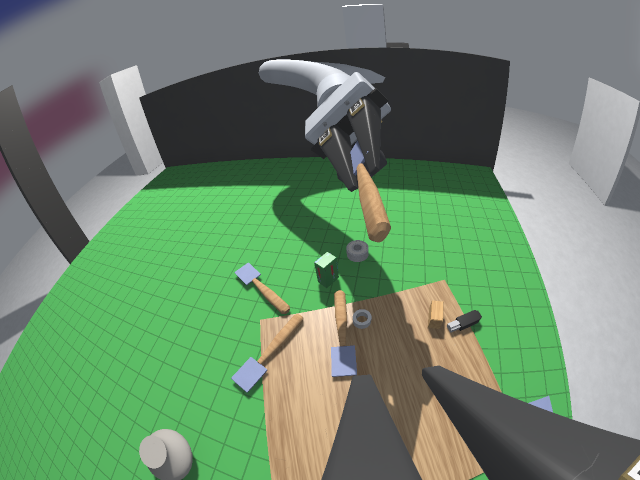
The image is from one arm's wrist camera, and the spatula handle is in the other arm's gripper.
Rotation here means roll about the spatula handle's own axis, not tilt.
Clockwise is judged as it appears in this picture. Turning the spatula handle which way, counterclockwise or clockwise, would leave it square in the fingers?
clockwise

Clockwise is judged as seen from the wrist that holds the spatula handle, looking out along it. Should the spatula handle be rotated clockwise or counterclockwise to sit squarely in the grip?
counterclockwise

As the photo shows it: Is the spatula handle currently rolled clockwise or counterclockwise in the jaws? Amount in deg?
counterclockwise, 16 degrees

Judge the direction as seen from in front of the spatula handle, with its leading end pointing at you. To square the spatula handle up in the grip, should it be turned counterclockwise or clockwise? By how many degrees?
clockwise, 16 degrees
